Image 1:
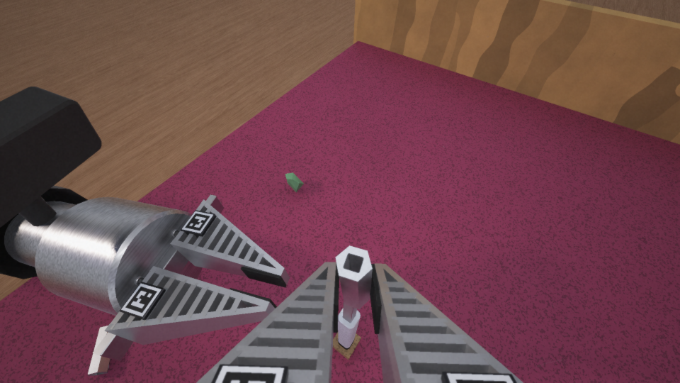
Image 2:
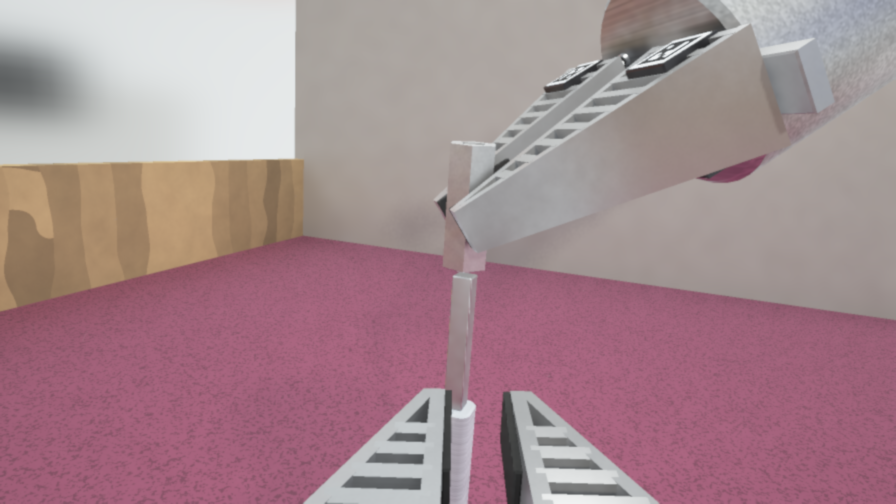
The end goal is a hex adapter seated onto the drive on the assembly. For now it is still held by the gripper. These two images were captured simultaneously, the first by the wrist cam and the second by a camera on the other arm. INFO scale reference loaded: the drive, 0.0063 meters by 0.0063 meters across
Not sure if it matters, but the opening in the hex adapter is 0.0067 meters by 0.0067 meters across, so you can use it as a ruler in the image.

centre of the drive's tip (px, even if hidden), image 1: (352, 295)
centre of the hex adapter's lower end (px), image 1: (355, 294)
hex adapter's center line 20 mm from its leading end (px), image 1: (354, 279)
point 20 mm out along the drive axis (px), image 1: (353, 282)
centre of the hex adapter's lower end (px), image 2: (464, 265)
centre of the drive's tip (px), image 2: (465, 275)
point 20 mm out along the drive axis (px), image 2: (470, 211)
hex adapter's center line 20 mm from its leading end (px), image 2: (468, 203)
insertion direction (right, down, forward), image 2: [-0.07, 0.98, 0.21]
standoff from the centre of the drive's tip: 2.6 mm
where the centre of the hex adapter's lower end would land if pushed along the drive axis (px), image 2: (463, 273)
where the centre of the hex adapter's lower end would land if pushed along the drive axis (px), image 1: (355, 295)
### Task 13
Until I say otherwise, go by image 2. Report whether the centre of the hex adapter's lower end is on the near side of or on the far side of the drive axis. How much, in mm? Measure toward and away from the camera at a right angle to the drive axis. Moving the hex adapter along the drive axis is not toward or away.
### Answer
1.7 mm to the far side
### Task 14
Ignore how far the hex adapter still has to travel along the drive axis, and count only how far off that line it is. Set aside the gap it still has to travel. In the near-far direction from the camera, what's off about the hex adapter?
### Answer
It's too far from the camera.
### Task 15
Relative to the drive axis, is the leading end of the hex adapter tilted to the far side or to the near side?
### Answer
far side
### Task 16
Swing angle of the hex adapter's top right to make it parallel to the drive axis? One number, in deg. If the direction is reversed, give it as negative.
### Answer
0
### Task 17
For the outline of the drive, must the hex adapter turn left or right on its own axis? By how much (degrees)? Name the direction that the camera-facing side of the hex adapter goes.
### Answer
16° left
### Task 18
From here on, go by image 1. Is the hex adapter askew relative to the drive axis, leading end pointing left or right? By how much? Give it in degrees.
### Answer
4° right
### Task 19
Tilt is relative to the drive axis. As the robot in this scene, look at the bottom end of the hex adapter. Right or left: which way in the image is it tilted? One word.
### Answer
right
